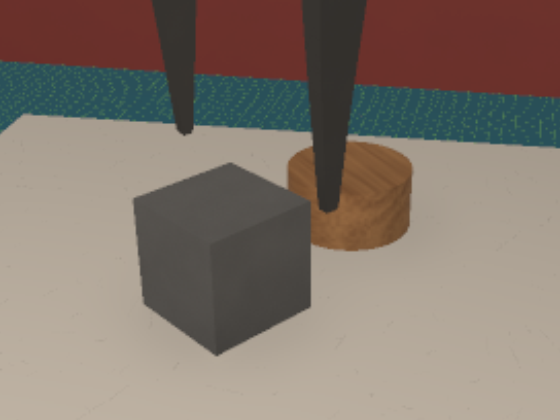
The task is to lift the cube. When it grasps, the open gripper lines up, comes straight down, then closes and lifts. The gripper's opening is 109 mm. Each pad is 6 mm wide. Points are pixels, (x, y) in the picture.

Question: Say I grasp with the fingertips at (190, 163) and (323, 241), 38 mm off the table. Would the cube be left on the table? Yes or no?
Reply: Yes
